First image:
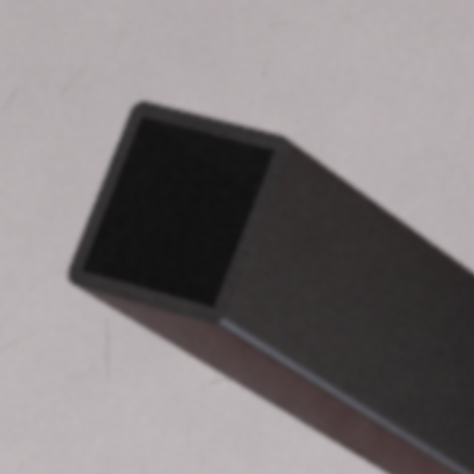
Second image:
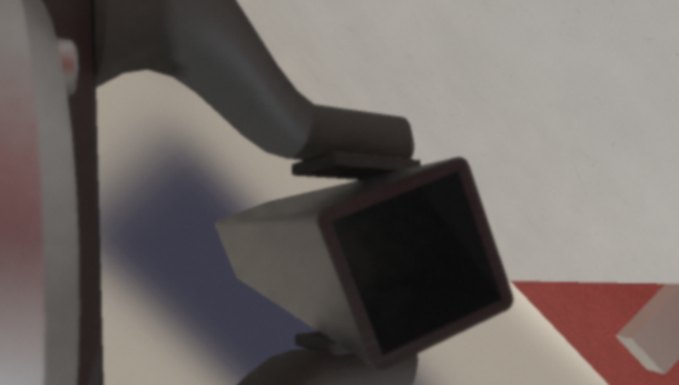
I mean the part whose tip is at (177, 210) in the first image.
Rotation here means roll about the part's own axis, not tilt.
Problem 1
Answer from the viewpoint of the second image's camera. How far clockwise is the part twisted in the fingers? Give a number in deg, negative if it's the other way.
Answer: -21
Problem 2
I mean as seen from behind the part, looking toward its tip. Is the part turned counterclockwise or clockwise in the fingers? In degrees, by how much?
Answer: Counterclockwise, 21°
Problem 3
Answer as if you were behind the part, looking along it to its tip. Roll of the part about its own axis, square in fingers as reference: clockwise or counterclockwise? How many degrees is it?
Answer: Counterclockwise, 21°
